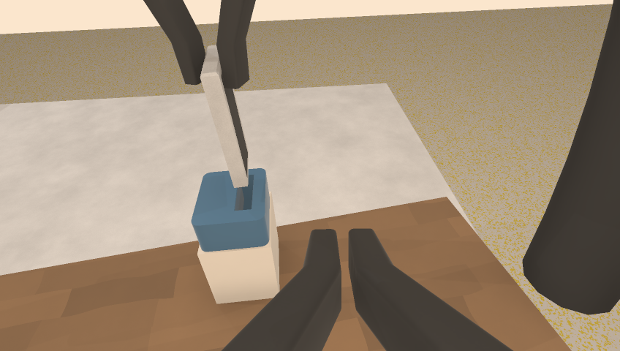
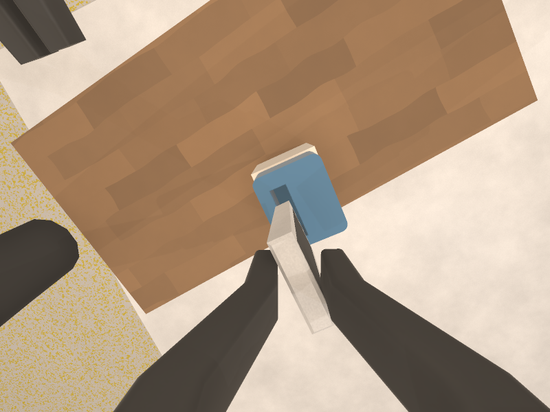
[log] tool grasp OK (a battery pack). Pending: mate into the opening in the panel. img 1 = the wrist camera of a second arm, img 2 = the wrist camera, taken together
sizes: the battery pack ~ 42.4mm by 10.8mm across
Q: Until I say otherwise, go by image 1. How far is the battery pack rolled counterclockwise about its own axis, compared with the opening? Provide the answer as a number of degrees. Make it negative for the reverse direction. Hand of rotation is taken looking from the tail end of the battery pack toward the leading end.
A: 2
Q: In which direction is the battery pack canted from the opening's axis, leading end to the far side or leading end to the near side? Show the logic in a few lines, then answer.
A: If it were straight, the battery pack would be seen about 54° from end-on
It's seen about 48° from end-on
Its tail end leans 54 - 48 = 6° to the near side, so its leading end points to the far side
Final answer: far side
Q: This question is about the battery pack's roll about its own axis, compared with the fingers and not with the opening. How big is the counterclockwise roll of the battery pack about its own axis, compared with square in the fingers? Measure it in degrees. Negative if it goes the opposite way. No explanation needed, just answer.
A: 24
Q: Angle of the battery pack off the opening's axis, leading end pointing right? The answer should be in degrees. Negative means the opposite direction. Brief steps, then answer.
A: Leading end at [242, 169]
50 mm back along its center line: [228, 119]
If it were straight, that would be at [230, 115]
The difference has a component of 2.9 px left
At about 1.41 px/mm, that's 2.9 / 1.41 = 2.1 mm
Its tail end leans asin(2.1 / 50) = 2° that way, so its leading end points right
Final answer: 2
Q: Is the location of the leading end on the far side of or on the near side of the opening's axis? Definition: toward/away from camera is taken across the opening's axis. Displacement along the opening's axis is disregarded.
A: far side
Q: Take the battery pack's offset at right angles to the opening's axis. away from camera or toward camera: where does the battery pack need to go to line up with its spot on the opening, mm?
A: toward camera, 7.9 mm
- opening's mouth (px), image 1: [244, 191]
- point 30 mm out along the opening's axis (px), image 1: [238, 162]
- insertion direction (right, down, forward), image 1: [0.03, 0.79, 0.62]
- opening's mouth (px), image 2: [289, 213]
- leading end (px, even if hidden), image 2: [294, 229]
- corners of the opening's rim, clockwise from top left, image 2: [269, 191], [285, 184], [308, 235], [292, 241]
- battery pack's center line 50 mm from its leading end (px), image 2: [297, 250]
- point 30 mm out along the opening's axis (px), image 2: [290, 226]
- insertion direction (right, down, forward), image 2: [0.02, -0.24, 0.97]
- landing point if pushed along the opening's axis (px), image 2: [293, 222]
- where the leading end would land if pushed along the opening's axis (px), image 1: [245, 185]
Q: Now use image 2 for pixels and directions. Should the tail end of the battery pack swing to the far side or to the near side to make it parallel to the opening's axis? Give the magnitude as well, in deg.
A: far side, 6°
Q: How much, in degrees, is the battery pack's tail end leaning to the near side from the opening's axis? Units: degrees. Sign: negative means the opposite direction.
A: 6
